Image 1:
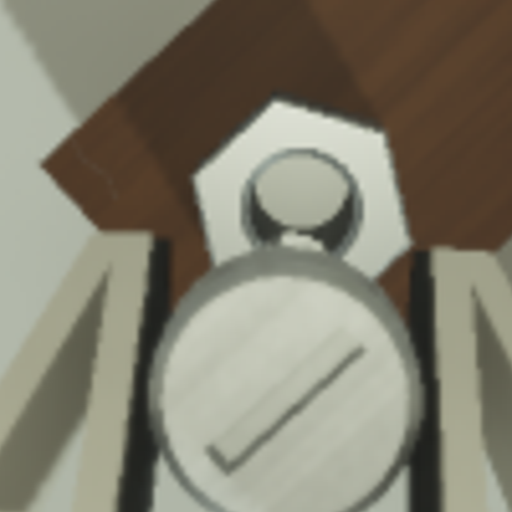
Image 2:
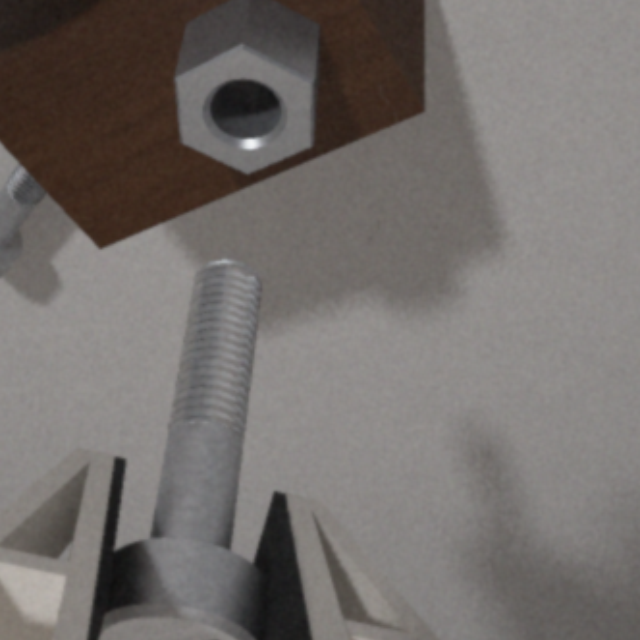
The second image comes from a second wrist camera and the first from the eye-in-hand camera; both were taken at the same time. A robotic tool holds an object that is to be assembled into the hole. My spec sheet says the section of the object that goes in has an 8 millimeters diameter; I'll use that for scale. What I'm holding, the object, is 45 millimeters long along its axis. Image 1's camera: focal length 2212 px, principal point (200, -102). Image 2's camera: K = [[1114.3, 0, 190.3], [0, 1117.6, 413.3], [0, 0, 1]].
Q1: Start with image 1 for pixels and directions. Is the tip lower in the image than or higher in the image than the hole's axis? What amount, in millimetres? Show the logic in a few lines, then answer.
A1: Tip at (289, 284), hole at (301, 209)
Gap along the axis ≈ 32.3 mm
Pushed straight in, it lands at (292, 234)
Its miss has a component of 24.4 px toward the bottom of the picture
Scale that way ≈ 11.13 px/mm
Offset = 24.4 / 11.13 = 2.2 mm
Answer: 2.2 mm lower
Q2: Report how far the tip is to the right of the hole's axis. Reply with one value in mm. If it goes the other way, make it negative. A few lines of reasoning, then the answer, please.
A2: Tip at (289, 284), hole at (301, 209)
Gap along the axis ≈ 32.3 mm
Pushed straight in, it lands at (292, 234)
Its miss has a component of 9.3 px to the left
Scale that way ≈ 11.09 px/mm
Offset = 9.3 / 11.09 = 0.8 mm
Answer: -0.8
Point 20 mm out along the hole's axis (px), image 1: (301, 236)
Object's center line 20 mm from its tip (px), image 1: (288, 327)
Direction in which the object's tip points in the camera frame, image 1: [0.05, 0.03, 1.00]
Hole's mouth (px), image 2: (244, 114)
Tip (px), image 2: (228, 282)
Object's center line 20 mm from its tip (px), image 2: (207, 423)
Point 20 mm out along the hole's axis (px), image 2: (229, 219)
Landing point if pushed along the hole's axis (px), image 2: (254, 102)
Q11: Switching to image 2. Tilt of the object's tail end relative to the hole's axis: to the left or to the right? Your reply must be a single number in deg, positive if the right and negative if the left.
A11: 0
